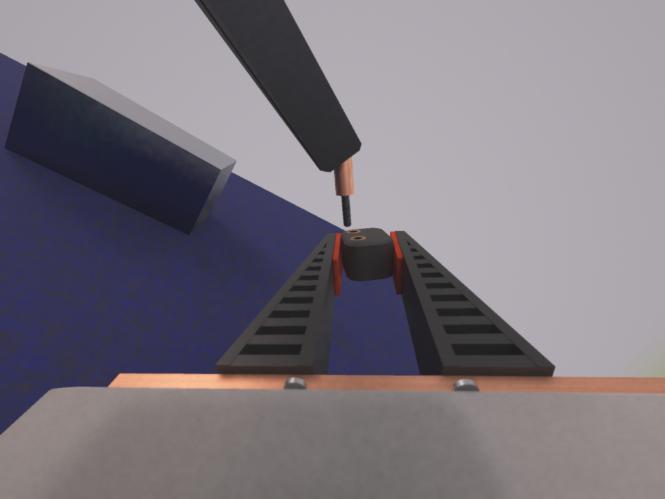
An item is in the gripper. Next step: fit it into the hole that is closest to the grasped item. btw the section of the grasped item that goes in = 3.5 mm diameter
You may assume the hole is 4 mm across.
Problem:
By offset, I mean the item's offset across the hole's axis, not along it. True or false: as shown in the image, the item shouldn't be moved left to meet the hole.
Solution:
True
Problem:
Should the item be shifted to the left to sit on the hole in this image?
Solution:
No
